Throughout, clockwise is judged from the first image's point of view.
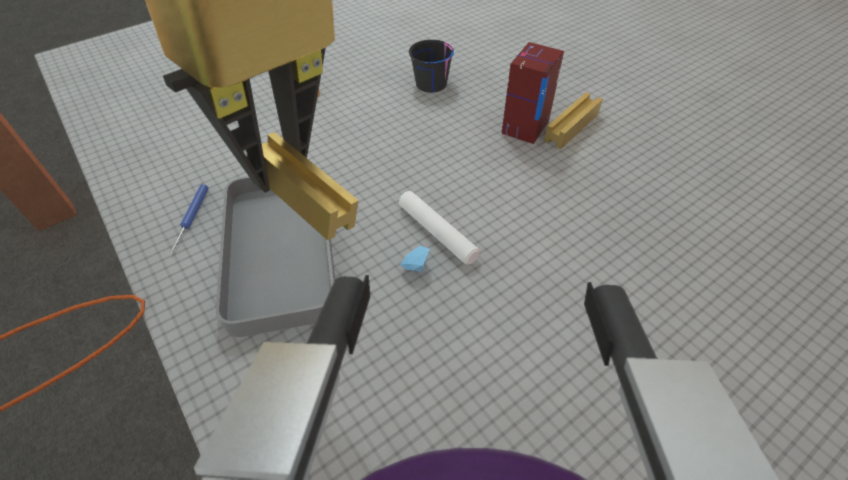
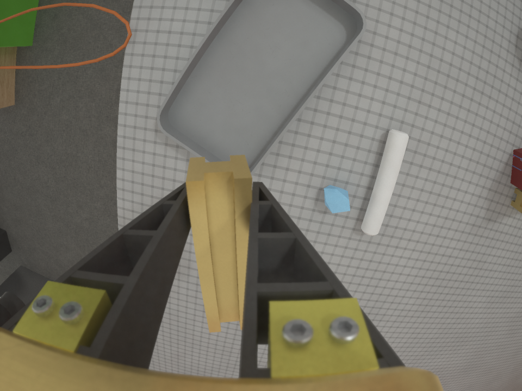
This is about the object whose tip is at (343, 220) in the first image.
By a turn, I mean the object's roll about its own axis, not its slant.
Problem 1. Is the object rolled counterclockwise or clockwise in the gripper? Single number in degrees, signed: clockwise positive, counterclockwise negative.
9
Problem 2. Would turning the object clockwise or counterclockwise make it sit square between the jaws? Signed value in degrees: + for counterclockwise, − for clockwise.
9
